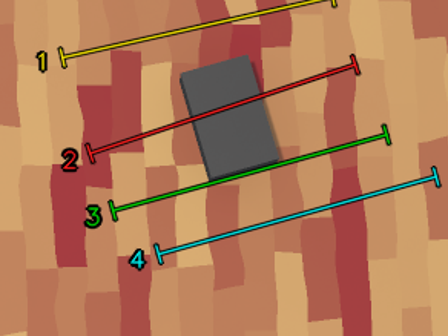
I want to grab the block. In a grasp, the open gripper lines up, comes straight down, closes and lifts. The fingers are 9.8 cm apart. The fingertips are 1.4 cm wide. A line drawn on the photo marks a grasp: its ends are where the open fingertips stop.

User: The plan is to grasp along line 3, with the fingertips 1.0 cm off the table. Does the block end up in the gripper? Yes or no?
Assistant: Yes
